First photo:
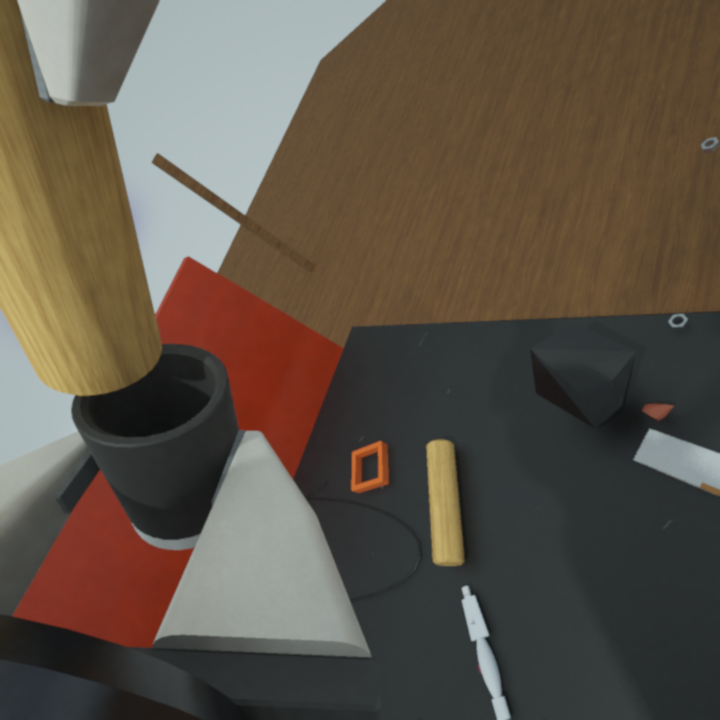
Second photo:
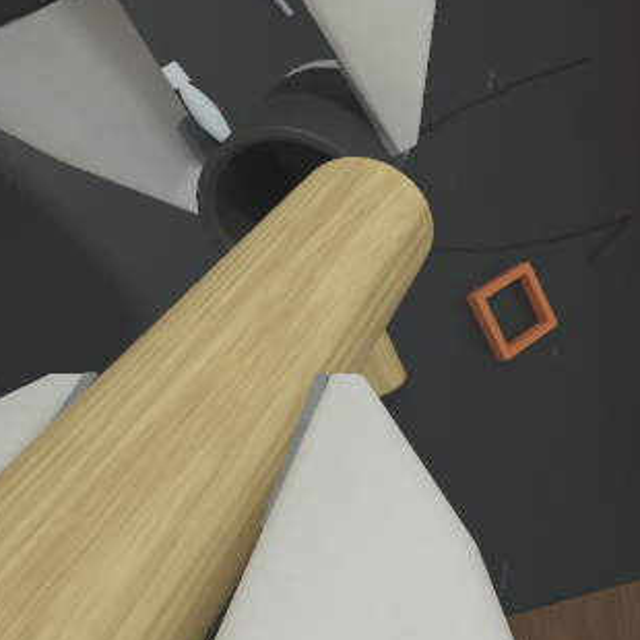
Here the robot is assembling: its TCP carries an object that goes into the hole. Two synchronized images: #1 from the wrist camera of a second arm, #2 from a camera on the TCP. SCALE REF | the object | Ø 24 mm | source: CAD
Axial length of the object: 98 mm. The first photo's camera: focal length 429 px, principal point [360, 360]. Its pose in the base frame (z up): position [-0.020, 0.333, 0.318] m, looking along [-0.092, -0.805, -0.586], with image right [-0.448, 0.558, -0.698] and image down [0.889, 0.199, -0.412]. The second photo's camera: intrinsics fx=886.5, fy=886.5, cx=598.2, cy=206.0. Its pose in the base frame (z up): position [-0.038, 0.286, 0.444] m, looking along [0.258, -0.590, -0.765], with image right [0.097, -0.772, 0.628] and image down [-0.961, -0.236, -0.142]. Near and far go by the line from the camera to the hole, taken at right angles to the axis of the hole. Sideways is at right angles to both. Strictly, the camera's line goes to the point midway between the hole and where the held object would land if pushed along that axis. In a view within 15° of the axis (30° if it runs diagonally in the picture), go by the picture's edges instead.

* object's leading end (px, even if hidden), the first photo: [103, 359]
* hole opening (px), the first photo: [153, 387]
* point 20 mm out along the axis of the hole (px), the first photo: [123, 308]
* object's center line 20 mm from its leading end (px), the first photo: [75, 283]
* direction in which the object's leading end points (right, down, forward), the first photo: [-0.16, 0.70, 0.70]
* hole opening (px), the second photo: [286, 210]
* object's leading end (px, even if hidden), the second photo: [367, 218]
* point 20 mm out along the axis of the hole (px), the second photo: [250, 266]
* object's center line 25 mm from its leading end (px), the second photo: [313, 288]
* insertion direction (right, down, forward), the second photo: [-0.04, -0.42, 0.90]
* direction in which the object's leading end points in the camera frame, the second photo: [0.08, -0.40, 0.91]
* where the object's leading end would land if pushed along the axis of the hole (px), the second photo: [369, 213]
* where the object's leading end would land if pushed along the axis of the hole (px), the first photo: [106, 364]

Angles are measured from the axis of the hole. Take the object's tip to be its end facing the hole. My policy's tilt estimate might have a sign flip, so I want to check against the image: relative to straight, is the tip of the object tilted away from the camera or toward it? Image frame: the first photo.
The tip is tilted away from the camera.

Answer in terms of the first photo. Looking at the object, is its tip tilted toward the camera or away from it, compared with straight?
away

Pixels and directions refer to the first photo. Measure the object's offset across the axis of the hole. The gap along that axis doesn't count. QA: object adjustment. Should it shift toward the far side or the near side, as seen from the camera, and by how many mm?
Near side, 12.5 mm

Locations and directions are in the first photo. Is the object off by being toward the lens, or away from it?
Away from the lens, 12.5 mm.

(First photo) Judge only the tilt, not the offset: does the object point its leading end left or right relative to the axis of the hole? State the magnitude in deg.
3° left
